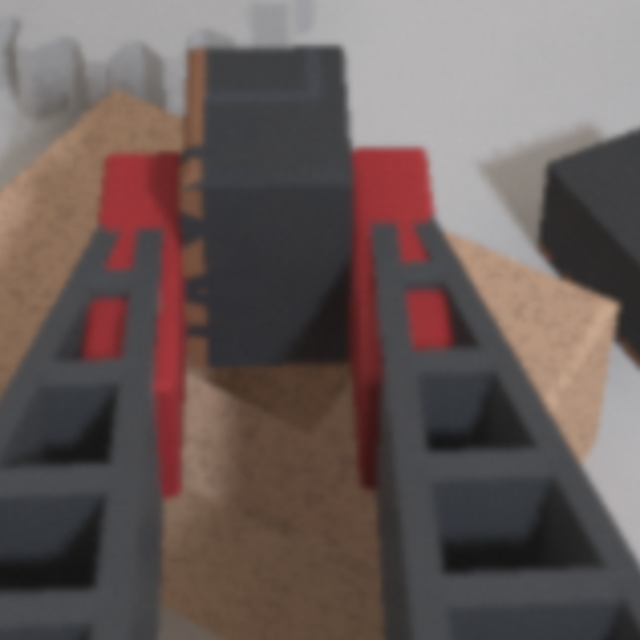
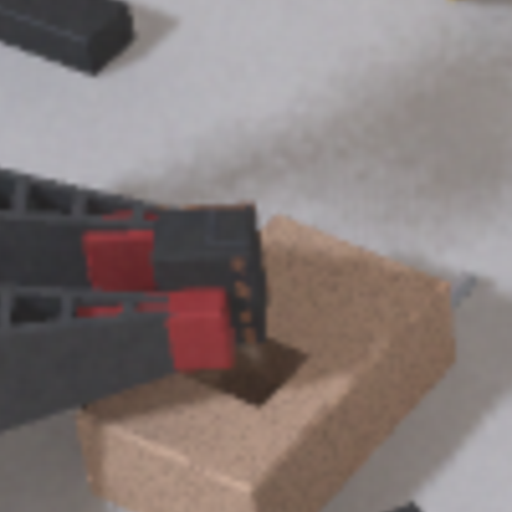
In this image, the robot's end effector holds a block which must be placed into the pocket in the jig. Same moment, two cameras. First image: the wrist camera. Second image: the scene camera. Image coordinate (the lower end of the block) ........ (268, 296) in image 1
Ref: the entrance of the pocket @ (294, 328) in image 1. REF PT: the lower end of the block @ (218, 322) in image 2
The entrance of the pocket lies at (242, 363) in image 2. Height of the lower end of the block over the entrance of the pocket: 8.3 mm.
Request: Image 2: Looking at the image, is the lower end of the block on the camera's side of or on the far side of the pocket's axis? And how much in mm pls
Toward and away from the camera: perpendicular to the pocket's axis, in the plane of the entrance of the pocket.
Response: Far side, 3 mm
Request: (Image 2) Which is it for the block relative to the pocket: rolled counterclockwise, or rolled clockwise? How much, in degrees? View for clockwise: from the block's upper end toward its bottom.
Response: Counterclockwise, 34 degrees
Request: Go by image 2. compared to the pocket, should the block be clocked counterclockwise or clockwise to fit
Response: clockwise
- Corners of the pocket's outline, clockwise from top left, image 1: (280, 235), (415, 296), (309, 435), (166, 363)
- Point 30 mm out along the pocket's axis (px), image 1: (294, 90)
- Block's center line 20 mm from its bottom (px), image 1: (266, 133)
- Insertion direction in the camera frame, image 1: [-0.04, 0.83, 0.55]
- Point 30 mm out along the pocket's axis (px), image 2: (223, 242)
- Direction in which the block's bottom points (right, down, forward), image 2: [0.07, 0.69, 0.72]
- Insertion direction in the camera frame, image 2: [0.07, 0.69, 0.72]
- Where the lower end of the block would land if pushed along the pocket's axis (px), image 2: (223, 355)
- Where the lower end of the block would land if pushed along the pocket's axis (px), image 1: (269, 358)
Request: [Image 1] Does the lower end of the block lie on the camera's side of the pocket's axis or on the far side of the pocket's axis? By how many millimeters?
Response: Camera's side, 4 mm
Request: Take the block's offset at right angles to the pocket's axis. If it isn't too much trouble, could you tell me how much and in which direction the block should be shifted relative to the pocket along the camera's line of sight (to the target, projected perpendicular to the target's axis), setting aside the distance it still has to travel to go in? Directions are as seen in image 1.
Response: 4 mm away from the camera
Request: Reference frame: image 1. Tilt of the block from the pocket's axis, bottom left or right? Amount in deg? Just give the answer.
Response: 0 degrees
